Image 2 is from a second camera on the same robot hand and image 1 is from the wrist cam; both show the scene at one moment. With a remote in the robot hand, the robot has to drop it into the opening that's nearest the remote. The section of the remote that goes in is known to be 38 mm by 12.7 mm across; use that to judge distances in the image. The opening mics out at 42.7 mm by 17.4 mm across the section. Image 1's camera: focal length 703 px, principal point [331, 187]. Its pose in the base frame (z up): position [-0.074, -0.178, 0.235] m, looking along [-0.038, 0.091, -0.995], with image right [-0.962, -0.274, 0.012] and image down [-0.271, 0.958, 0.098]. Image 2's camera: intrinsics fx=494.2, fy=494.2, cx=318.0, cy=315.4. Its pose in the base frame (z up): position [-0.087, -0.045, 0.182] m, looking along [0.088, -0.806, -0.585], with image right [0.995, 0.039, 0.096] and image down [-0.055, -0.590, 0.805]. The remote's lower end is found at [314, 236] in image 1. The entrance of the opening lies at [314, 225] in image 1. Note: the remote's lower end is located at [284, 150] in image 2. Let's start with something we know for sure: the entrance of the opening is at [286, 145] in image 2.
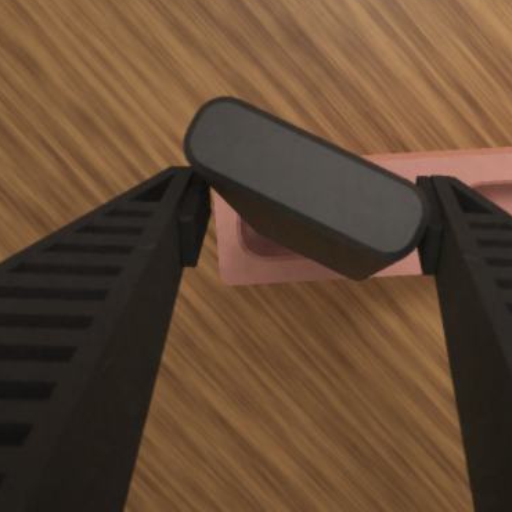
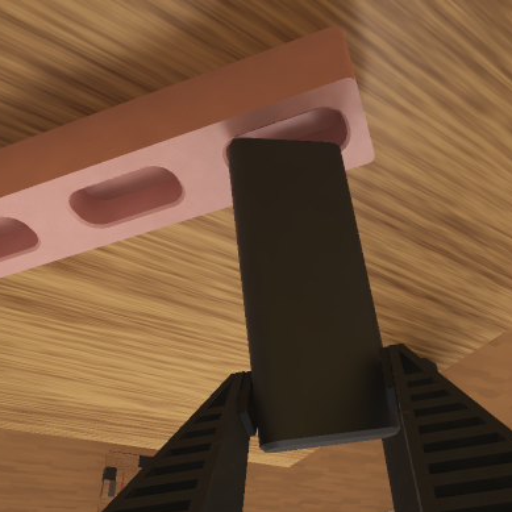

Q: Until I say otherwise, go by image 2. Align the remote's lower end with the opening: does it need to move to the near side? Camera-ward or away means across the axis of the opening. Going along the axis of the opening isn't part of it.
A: No
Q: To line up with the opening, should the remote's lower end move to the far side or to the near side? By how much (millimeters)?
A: Far side, 2.2 mm
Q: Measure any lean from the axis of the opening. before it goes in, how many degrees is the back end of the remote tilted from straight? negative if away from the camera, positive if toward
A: -14°
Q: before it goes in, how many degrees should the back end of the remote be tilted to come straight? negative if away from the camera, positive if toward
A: +14°
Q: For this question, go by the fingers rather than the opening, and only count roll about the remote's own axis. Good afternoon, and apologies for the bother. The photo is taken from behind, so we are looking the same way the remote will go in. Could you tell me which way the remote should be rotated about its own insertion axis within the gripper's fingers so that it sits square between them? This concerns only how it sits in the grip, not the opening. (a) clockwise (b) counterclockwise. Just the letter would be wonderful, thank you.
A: b
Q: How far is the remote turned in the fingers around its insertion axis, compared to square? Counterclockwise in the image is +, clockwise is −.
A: -24°
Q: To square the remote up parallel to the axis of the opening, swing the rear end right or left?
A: Left
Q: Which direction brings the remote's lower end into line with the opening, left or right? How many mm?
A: Right, 0.7 mm
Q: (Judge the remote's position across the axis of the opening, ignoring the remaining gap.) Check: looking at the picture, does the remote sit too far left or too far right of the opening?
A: Too far left
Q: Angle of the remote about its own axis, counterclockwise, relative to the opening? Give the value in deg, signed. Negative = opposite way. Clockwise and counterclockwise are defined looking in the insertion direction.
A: -30
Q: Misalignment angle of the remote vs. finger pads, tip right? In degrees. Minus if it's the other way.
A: -1
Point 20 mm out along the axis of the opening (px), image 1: [313, 236]
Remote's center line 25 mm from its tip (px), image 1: [313, 227]
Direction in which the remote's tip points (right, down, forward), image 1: [-0.01, 0.16, 0.99]
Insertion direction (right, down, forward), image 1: [-0.01, -0.10, 1.00]
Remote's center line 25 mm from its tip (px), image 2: [295, 213]
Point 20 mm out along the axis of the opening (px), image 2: [290, 183]
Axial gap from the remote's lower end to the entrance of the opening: 5.6 mm
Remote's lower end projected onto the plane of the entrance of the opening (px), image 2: [283, 140]
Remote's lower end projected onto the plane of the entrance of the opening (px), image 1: [315, 233]
